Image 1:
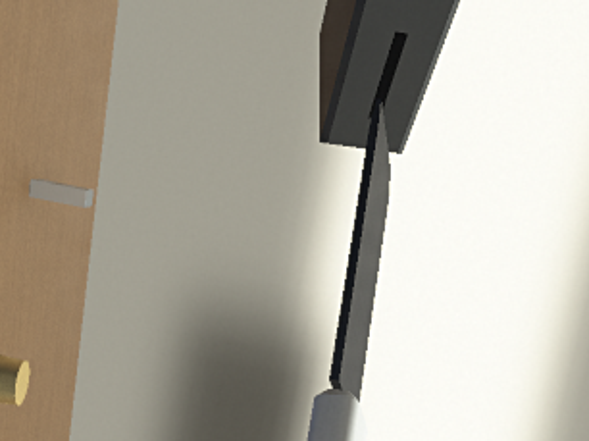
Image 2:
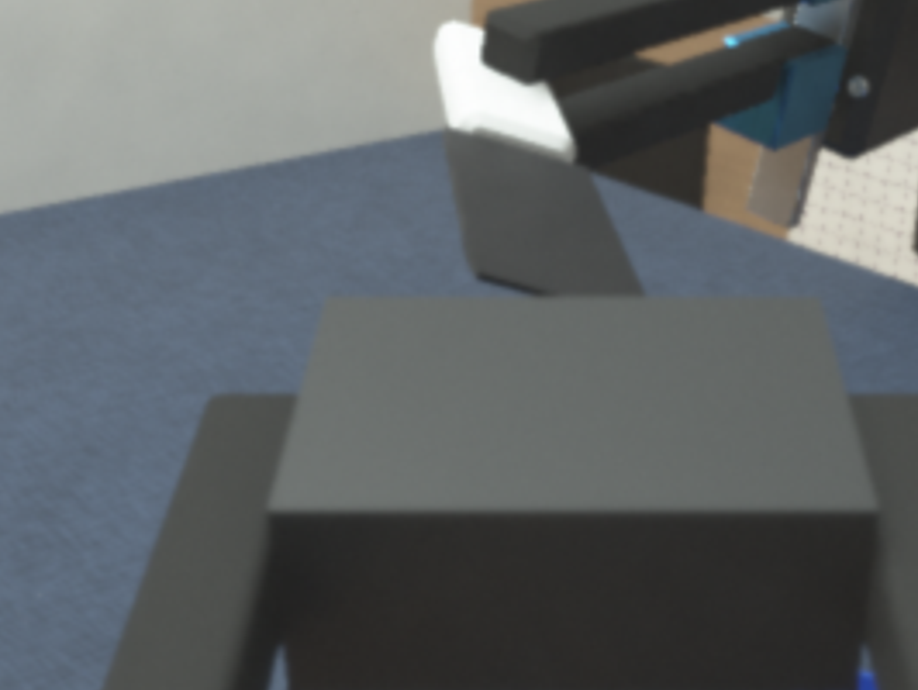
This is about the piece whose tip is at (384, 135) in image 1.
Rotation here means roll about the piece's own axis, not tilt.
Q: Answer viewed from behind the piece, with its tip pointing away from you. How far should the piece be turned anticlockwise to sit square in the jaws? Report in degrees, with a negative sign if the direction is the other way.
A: -10
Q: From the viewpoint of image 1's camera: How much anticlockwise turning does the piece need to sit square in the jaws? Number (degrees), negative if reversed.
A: -10
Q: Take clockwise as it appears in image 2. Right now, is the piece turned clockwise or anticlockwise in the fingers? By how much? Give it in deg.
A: Clockwise, 10°
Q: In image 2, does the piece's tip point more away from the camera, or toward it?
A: Toward
